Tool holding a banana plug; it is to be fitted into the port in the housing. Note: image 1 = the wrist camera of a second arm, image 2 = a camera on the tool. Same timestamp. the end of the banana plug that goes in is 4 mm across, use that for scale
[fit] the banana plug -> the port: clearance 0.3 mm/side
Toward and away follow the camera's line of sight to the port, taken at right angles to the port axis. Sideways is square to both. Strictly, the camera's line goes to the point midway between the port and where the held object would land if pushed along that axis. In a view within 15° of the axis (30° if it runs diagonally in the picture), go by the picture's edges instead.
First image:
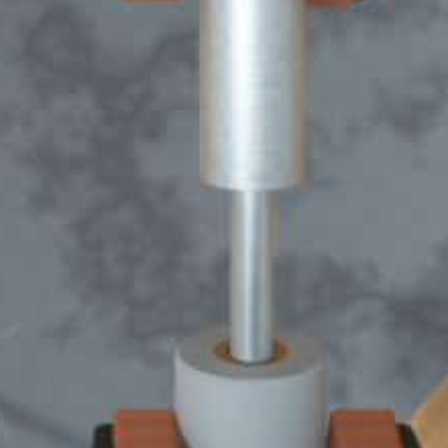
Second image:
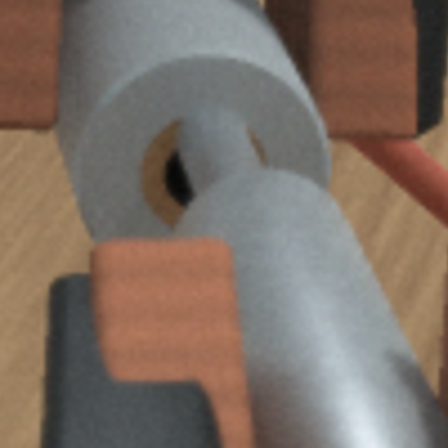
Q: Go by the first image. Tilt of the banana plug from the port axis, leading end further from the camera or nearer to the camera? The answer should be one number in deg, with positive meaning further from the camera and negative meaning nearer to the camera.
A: 0

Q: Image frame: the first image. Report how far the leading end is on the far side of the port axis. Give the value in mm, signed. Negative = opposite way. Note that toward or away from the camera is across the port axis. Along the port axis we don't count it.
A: -2.4

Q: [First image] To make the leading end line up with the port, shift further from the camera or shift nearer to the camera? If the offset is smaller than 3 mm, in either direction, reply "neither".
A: neither
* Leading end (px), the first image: (251, 359)
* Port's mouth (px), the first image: (250, 351)
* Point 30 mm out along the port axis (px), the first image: (250, 44)
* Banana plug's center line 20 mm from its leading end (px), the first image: (252, 155)
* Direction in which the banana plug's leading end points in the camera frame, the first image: [0.02, 0.97, 0.22]
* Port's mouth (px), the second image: (203, 173)
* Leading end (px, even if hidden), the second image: (209, 134)
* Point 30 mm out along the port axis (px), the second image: (297, 399)
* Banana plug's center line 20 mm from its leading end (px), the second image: (267, 272)
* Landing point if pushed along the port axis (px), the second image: (209, 133)
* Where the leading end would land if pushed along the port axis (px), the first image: (251, 360)
